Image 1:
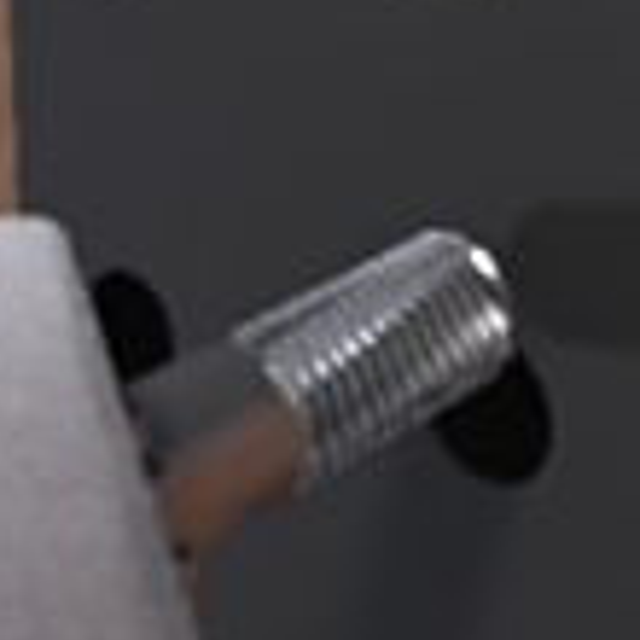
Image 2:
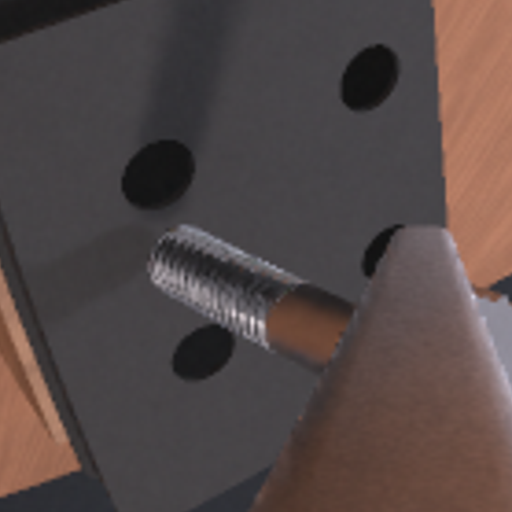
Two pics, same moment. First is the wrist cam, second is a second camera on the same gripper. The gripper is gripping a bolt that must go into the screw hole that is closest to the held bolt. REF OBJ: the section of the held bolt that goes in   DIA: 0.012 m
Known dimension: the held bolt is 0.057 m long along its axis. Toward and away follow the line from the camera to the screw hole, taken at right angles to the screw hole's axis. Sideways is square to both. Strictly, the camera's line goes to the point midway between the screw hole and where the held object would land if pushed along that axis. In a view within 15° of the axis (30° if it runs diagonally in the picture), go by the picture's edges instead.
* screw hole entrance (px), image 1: (485, 406)
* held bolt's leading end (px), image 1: (463, 301)
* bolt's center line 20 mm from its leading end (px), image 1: (310, 385)
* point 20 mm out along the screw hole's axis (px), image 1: (371, 474)
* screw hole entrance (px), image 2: (158, 175)
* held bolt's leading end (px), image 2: (176, 257)
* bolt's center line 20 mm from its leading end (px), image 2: (261, 302)
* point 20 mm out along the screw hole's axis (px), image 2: (223, 240)
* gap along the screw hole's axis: 8 mm
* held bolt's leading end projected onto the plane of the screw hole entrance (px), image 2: (154, 233)
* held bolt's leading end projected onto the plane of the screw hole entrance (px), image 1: (503, 282)
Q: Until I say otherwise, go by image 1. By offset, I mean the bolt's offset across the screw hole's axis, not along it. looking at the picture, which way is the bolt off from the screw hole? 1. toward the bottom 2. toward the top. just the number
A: 2
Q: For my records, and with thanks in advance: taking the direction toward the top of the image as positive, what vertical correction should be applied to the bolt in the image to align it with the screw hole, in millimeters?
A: -8 mm
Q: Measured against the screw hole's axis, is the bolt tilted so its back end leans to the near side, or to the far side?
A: far side
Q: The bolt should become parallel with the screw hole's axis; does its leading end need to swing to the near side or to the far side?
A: far side
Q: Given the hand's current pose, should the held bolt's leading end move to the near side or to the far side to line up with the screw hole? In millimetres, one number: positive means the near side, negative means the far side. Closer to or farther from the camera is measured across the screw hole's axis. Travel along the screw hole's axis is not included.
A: -8
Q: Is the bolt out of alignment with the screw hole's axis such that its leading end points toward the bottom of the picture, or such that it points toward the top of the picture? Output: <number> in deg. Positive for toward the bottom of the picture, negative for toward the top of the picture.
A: -1
